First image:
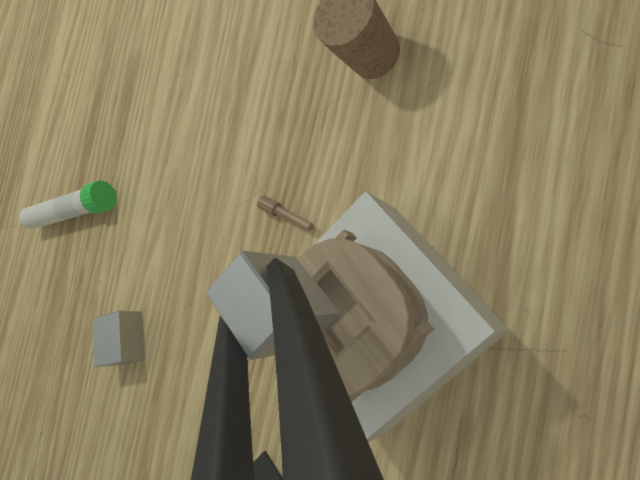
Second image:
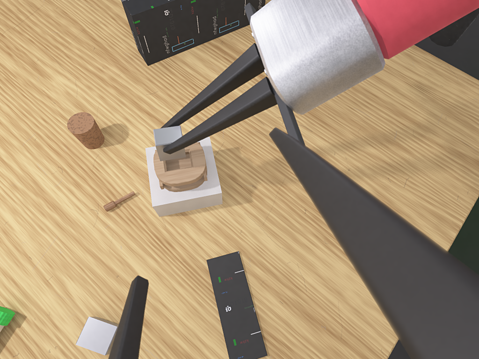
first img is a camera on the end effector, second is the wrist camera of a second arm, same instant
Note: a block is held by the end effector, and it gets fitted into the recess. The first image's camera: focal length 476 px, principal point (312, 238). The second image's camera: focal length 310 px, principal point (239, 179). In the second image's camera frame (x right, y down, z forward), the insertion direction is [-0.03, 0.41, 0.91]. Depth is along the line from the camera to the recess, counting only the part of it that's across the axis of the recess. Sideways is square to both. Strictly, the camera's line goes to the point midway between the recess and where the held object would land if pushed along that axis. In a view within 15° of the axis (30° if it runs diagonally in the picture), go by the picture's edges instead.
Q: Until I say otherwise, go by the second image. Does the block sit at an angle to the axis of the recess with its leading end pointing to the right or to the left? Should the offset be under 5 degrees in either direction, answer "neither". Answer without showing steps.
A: neither
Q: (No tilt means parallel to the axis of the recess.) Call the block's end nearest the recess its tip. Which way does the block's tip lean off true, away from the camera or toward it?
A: Away
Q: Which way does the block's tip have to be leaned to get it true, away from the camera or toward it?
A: Toward
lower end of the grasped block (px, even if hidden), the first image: (301, 302)
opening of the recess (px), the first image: (330, 310)
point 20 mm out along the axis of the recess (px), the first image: (300, 309)
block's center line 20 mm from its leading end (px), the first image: (265, 303)
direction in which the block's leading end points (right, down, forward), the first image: [0.49, 0.09, 0.87]
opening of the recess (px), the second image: (177, 160)
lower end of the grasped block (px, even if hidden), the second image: (171, 151)
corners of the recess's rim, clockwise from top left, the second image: (164, 155), (188, 150), (191, 165), (166, 170)
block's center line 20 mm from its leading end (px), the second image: (169, 141)
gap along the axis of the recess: 18 mm
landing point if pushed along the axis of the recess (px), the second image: (174, 160)
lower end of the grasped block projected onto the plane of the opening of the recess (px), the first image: (327, 303)
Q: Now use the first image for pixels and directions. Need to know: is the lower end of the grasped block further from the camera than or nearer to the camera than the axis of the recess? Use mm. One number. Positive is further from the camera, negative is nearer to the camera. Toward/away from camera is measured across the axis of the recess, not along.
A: 2
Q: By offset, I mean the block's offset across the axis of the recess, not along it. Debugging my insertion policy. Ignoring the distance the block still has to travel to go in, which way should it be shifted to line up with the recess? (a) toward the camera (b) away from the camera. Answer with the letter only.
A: a
